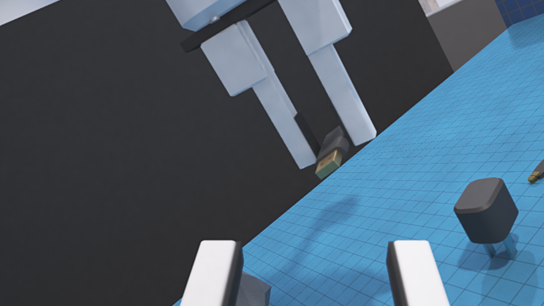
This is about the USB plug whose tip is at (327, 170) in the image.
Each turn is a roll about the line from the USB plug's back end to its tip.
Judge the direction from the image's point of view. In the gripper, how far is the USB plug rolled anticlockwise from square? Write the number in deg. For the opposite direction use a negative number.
13
